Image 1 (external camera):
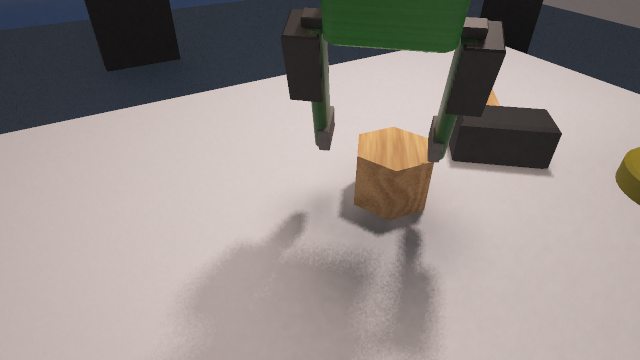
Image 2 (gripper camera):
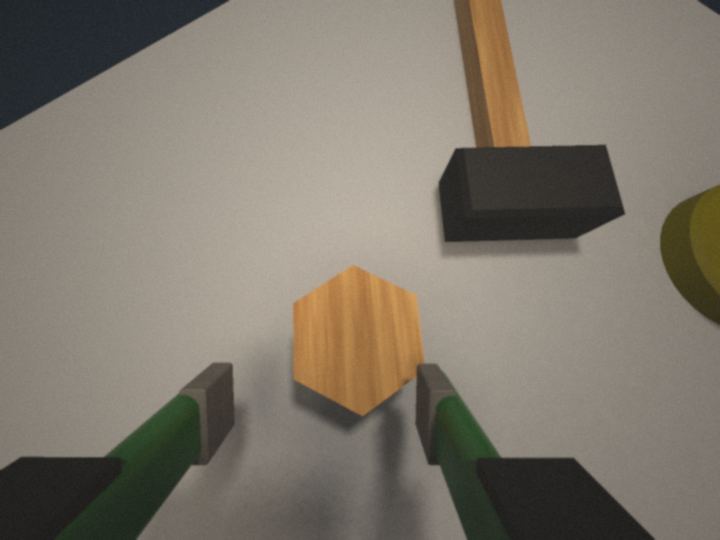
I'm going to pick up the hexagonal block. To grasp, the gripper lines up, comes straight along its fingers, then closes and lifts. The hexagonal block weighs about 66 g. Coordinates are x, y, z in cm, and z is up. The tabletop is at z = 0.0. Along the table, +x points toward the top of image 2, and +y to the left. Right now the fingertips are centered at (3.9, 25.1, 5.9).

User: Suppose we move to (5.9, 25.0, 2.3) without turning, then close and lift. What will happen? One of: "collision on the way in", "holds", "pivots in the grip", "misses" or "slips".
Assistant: collision on the way in

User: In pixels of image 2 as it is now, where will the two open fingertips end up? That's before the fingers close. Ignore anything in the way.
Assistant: (270, 338) and (401, 338)

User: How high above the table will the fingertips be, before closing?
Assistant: 2.3 cm
